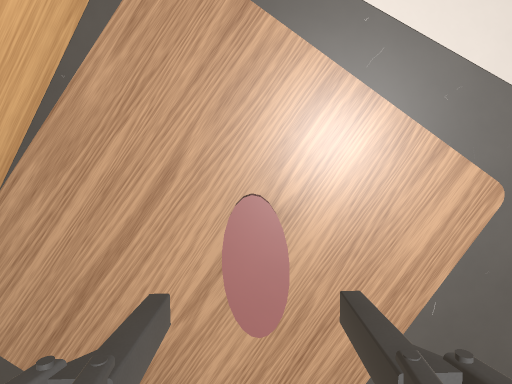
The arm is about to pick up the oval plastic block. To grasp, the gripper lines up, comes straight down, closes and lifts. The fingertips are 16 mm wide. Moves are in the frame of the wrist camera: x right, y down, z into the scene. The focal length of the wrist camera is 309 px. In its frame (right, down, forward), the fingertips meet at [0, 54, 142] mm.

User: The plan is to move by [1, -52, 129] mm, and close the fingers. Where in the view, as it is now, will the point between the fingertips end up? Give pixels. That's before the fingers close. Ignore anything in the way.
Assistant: [256, 193]

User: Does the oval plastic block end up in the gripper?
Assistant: No

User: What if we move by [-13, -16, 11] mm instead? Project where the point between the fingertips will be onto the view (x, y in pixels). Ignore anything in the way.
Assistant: [228, 267]

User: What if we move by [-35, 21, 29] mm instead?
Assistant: [193, 327]
